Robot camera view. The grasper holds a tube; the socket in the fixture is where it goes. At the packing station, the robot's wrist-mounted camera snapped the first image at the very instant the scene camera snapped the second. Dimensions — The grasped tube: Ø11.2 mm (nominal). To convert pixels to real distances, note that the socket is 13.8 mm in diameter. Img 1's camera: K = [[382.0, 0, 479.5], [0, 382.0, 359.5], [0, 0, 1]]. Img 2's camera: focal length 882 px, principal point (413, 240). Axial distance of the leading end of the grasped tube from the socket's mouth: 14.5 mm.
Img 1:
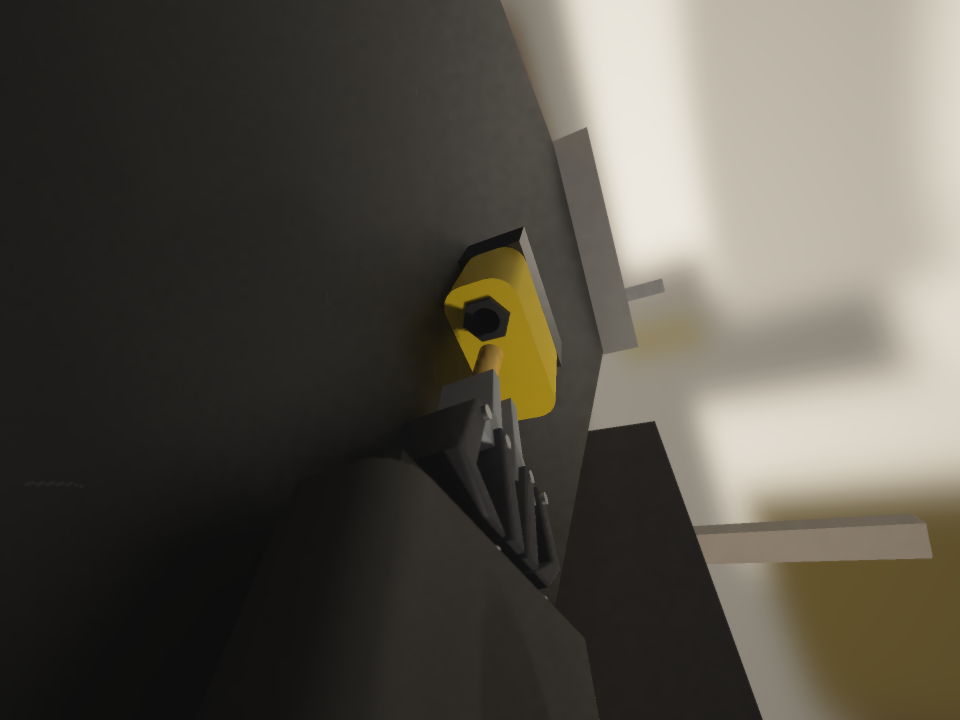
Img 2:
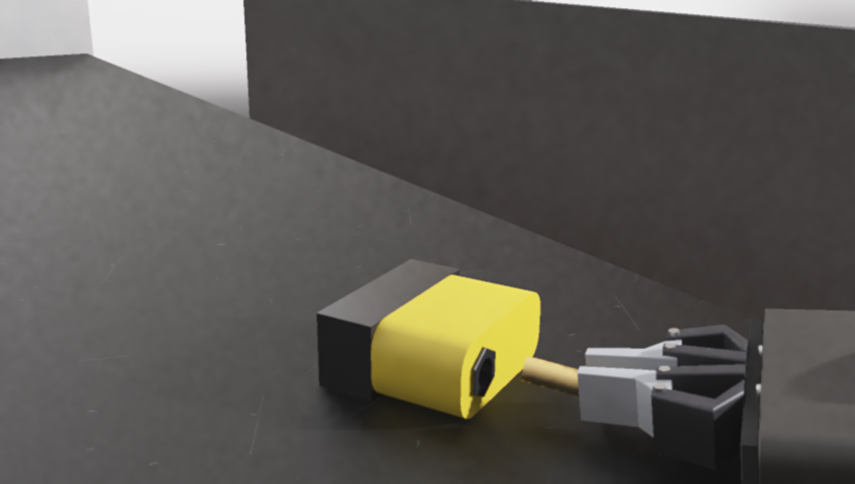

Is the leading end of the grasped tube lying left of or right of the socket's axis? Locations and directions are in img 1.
Right
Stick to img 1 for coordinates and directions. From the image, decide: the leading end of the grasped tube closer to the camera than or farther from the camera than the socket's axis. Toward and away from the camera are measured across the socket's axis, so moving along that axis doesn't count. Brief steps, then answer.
Img 1: tip at (491, 353), socket at (485, 321)
Img 2: tip at (524, 368), socket at (485, 372)
Let g be the gap along the axis, d the offset away from img 1's camera, and s the offset to the right in img 1
s ≈ 7.2 mm
In img 1 it looks 12.9 mm out along the axis: 0.49 g + 0.87 d - 0.03 s = 12.9
In img 2 it looks 16.4 mm out along the axis: 0.93 g + 0.38 d + 0.05 s = 16.4
Solving: g = 14.4 mm, d = 7.0 mm
Final answer: Farther
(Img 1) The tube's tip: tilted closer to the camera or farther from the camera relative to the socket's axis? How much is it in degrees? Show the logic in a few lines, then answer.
Tip at (491, 353)
10 mm back along its center line: (486, 368)
If it were straight, that would be at (487, 365)
The difference has a component of 3.6 px farther from the camera
At about 1.84 px/mm, that's 3.6 / 1.84 = 2.0 mm
Its tail end leans asin(2.0 / 10) = 12° that way, so its tip points closer to the camera
Final answer: Closer, 12°
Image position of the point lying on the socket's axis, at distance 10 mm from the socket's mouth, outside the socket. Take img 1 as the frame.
(482, 331)
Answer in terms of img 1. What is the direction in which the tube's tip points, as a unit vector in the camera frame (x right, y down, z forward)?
[0.21, -0.70, 0.69]
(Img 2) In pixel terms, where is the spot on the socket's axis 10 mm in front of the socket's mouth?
(506, 378)
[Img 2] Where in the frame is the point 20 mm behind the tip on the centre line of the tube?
(569, 380)
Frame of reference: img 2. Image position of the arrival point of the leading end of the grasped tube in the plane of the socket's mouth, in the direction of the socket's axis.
(495, 361)
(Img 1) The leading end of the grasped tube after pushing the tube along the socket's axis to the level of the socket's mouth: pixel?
(495, 337)
